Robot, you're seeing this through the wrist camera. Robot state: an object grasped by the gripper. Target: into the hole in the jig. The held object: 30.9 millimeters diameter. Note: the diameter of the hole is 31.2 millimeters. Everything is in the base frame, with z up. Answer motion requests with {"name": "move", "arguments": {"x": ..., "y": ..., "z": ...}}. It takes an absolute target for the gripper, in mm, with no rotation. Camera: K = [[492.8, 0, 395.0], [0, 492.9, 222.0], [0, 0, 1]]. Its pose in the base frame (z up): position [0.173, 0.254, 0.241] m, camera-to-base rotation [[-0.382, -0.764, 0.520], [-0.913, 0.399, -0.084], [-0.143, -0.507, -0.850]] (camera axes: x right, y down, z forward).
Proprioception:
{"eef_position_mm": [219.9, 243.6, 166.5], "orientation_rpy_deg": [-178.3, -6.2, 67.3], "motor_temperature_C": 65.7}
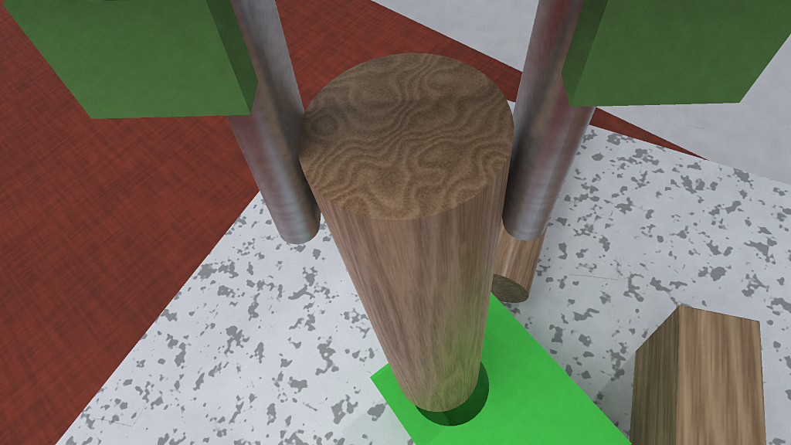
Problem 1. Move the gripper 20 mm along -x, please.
{"name": "move", "arguments": {"x": 199.9, "y": 243.6, "z": 166.5}}
